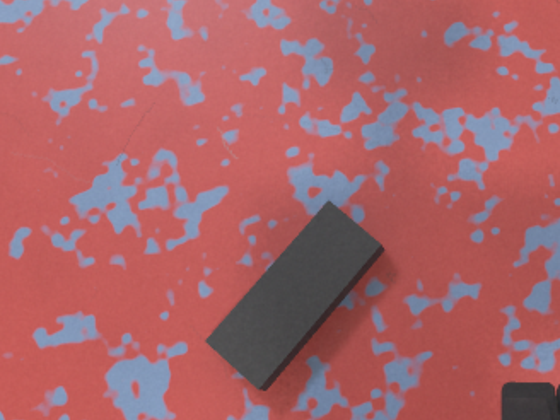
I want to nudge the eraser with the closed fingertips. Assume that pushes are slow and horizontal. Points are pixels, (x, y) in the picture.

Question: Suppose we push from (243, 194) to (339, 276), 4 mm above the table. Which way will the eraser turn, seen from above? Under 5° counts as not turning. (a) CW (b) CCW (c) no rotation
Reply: a
